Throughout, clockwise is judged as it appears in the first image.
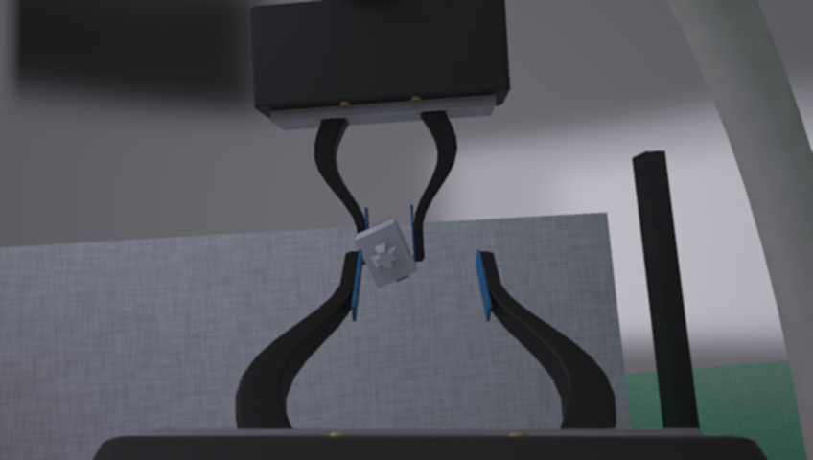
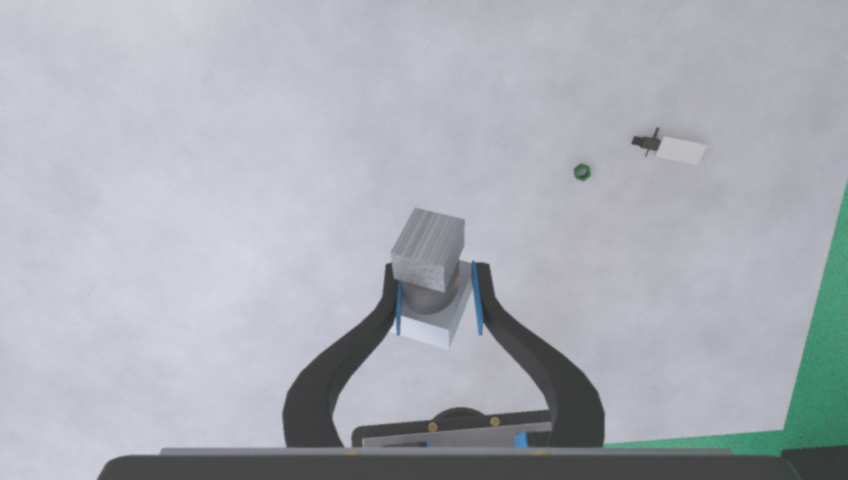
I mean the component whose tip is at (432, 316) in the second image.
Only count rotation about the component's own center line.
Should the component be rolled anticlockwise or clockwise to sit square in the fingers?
clockwise
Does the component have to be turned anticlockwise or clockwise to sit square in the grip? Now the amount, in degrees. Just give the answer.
clockwise, 21°
